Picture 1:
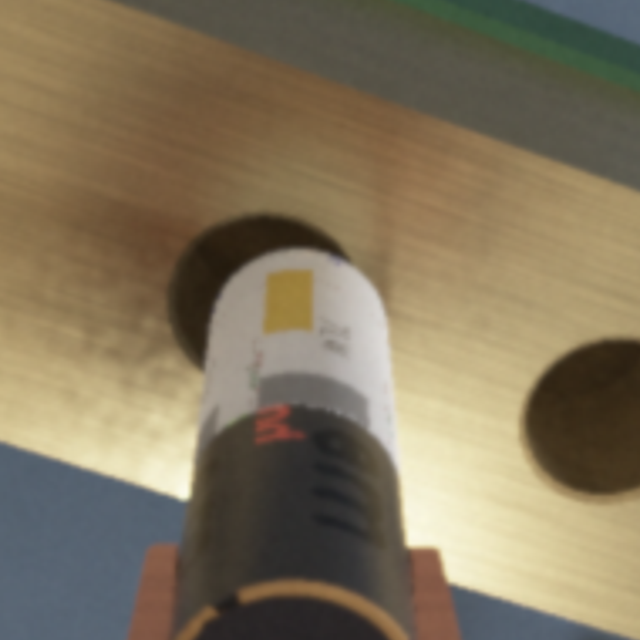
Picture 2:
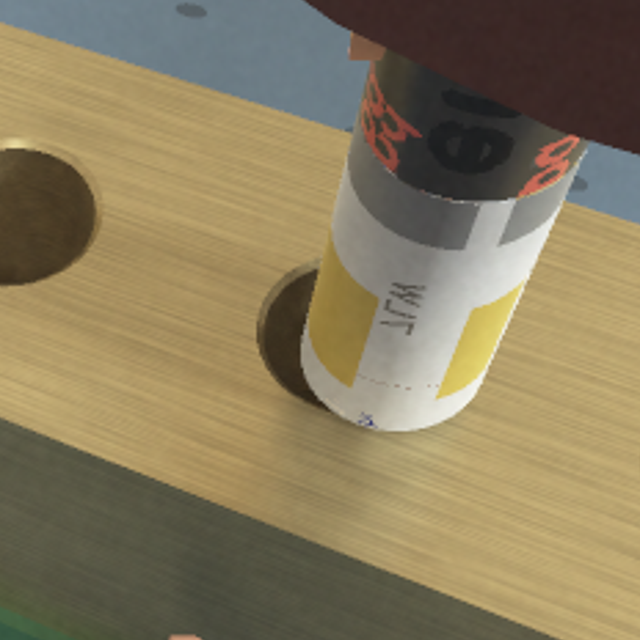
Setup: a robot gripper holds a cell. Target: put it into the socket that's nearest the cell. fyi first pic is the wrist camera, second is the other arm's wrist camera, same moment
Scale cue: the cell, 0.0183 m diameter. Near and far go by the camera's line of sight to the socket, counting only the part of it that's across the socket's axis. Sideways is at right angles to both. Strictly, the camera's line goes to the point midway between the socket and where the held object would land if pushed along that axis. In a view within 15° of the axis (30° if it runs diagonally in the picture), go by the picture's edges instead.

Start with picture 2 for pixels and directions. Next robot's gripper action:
Move the cell 4.2 mm left and 1.9 mm farther from the camera. Then guide it straight in.
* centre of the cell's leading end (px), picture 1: (298, 331)
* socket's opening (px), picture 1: (264, 305)
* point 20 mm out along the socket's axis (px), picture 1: (260, 386)
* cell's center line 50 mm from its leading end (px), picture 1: (294, 582)
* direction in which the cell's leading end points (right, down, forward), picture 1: [0.02, -0.51, 0.86]
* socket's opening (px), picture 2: (355, 332)
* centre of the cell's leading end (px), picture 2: (391, 356)
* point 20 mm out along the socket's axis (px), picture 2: (393, 212)
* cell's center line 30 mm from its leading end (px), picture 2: (456, 166)
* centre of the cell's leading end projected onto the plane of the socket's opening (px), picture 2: (391, 357)
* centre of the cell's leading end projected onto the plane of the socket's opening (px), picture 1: (298, 330)
